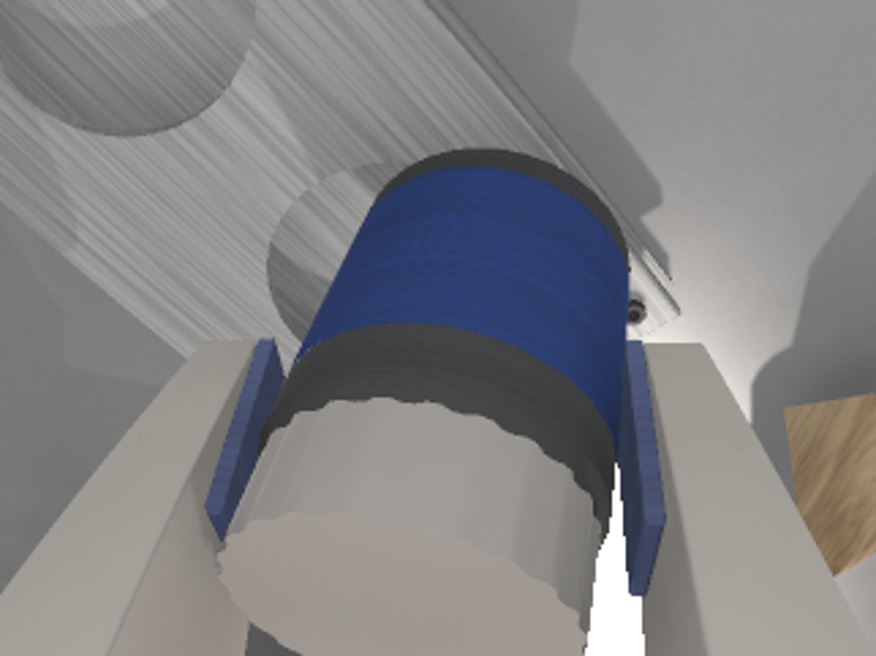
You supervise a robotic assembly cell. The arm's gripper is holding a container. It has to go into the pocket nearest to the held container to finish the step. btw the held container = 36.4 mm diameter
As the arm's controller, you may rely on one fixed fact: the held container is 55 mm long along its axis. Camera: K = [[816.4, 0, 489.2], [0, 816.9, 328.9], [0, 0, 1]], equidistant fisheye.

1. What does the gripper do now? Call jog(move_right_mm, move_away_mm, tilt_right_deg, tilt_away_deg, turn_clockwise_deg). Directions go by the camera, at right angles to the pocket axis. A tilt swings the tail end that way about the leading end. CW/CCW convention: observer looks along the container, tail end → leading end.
jog(-12.6, 7.9, 9, -3, 0)
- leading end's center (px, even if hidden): (496, 258)
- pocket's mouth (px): (403, 285)
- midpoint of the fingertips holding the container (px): (450, 382)
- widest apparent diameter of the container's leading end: 238 px
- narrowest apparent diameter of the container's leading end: 187 px
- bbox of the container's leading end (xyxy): [380, 154, 615, 346]
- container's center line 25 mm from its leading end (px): (459, 391)
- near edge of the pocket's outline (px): (408, 162)
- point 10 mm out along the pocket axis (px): (396, 329)
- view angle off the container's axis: 38°
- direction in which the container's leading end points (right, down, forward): [0.17, -0.66, 0.73]
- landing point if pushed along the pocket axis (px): (496, 246)
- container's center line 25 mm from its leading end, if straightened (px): (496, 386)
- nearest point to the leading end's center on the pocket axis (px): (401, 297)
